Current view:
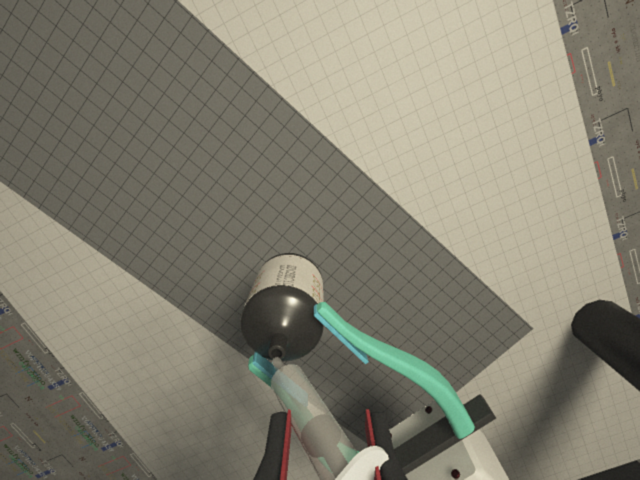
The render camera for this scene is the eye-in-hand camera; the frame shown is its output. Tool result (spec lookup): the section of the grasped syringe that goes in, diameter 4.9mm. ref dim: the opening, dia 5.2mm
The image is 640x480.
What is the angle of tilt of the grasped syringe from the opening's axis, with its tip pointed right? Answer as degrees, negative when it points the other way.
-27
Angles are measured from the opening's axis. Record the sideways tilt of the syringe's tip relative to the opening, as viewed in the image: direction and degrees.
Left, 27°
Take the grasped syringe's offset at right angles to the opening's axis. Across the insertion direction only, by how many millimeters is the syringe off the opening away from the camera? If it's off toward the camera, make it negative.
+2.3 mm
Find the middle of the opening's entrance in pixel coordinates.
[276, 353]
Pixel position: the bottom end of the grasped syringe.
[276, 360]
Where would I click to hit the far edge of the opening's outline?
[275, 358]
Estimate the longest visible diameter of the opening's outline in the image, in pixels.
11 px
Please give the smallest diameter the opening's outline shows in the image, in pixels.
9 px
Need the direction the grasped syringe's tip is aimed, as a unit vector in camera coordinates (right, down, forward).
[-0.46, -0.32, 0.83]
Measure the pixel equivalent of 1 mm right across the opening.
2.1
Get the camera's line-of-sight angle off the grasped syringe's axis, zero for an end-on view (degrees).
43°
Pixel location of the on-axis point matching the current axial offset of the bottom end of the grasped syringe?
[276, 356]
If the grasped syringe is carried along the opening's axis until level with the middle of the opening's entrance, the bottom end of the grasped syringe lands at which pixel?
[276, 357]
